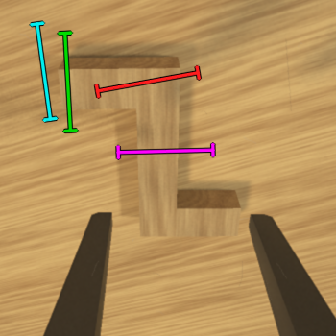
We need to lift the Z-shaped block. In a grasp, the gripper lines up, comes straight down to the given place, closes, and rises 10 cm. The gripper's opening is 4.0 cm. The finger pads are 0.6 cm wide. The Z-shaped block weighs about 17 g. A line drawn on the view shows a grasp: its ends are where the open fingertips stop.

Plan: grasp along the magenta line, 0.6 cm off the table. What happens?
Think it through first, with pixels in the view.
Open fingertips: (118, 152) and (213, 150)
Way in: clear.
The fingers overlap it by 0.7 cm from their tips.
Width at the pads: 1.6 cm
Once gripped, the pads press on it head-on.
Weight: about 17 g
Center of mass: (157, 153), 0.1 cm horizontally from the middle of where it's gripped
The pads can hold that.
Answer: It's held firmly, and lifts cleanly.
